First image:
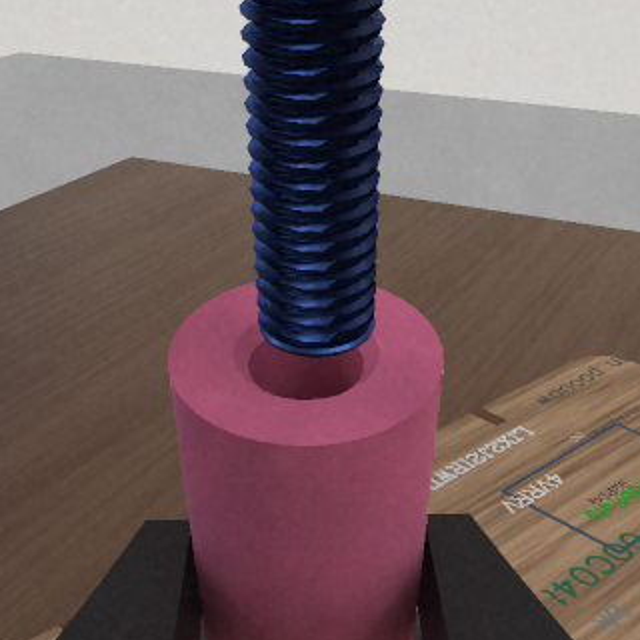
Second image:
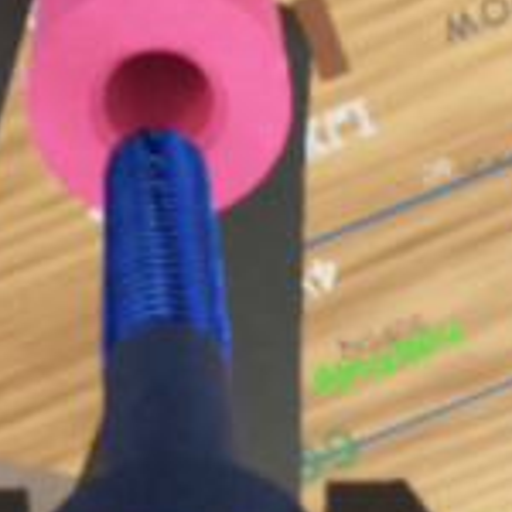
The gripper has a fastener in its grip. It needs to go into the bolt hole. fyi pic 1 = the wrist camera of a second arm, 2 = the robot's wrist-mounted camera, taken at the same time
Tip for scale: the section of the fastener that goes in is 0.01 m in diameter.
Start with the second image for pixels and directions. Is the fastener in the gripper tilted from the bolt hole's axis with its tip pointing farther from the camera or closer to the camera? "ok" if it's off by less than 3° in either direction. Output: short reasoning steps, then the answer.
If it were straight, the fastener would be seen about 29° from end-on
It's seen about 25° from end-on
Its rear end leans 29 - 25 = 4° closer to the camera, so its tip points farther from the camera
=> Farther

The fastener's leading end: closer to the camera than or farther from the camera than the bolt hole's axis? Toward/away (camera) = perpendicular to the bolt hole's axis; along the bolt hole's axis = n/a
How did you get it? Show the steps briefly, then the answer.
The second image: tip at [155, 173], bolt hole at [158, 107]
The first image: tip at [316, 326], bolt hole at [306, 352]
Let g be the gap along the axis, d the offset away from the second image's camera, and s the offset to the right in the second image
s ≈ -0.4 mm
In the second image it looks 6.0 mm out along the axis: 0.44 g + 0.9 d = 6.0
In the first image it looks 2.1 mm out along the axis: 0.79 g - 0.58 d + 0.2 s = 2.1
Solving: g = 5.6 mm, d = 3.9 mm
=> Farther

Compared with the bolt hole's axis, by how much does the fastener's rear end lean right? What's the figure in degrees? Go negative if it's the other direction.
1

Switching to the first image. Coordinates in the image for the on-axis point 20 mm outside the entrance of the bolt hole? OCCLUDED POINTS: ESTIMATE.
[302, 143]

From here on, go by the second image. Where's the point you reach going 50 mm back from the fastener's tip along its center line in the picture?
[172, 490]

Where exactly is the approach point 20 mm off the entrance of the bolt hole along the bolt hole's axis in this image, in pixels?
[161, 214]

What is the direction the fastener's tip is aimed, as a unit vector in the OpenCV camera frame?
[-0.06, -0.53, 0.84]

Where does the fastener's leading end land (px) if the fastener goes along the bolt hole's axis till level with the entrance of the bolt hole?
[155, 145]

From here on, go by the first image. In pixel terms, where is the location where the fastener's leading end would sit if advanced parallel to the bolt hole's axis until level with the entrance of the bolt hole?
[317, 379]
